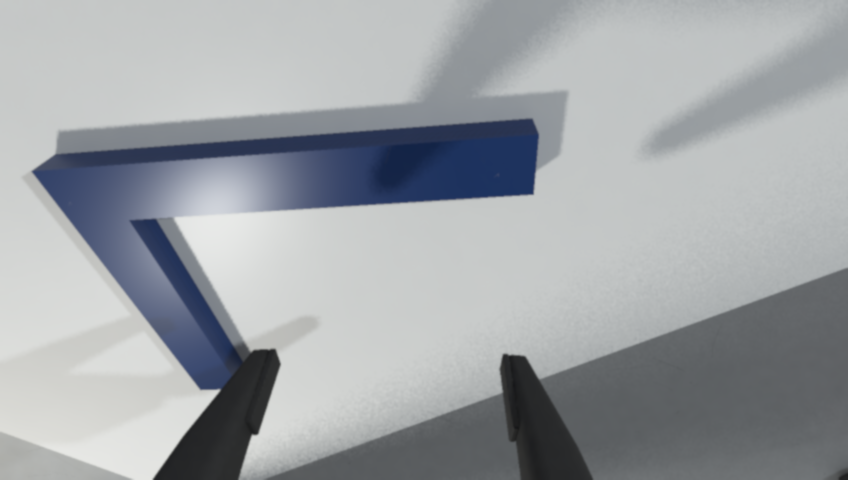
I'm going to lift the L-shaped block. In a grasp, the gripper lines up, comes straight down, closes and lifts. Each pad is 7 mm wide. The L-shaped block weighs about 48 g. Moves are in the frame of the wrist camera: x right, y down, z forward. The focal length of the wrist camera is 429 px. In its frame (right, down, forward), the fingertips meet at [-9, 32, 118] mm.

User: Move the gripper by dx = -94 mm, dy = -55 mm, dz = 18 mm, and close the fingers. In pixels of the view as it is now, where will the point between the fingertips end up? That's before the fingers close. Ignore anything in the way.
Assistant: [98, 169]

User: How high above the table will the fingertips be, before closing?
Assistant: 4 mm

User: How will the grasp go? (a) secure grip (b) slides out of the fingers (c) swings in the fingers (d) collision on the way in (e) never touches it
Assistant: d
